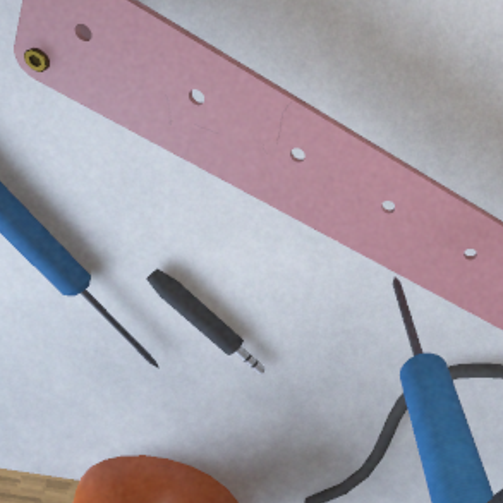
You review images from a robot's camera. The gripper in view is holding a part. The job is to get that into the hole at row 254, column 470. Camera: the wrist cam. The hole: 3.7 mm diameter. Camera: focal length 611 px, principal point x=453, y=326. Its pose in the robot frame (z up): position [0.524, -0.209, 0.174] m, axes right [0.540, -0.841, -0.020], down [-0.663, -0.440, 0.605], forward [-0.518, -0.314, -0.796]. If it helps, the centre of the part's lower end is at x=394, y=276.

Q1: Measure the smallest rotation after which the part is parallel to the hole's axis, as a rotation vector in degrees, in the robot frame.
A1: [-12, -9, 0]
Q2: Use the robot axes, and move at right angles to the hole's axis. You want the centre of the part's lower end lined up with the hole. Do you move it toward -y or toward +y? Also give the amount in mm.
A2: -y, 16.1 mm
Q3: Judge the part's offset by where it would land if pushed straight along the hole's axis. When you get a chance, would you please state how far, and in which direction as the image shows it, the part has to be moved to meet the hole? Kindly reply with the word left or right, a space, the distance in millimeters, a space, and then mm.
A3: right 20.0 mm
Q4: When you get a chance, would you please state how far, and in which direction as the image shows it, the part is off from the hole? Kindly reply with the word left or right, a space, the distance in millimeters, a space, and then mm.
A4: left 20.0 mm
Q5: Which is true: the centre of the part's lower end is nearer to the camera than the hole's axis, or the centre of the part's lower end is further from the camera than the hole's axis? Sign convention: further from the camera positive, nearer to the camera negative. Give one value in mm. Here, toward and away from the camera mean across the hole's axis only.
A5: 3.5
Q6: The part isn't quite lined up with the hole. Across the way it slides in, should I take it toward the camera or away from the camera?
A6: toward
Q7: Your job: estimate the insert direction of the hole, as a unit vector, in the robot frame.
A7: [0.00, 0.00, -1.00]
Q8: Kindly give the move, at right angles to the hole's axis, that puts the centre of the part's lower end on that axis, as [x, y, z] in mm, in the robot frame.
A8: [12.3, -16.1, 0.0]
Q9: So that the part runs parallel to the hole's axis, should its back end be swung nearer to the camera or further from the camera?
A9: further
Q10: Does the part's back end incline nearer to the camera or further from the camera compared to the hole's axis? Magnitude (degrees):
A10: nearer, 3°
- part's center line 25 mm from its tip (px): x=411, y=331
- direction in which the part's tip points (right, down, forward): [-0.23, -0.57, 0.79]
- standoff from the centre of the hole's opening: 9.5 mm
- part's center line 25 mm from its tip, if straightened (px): x=384, y=334
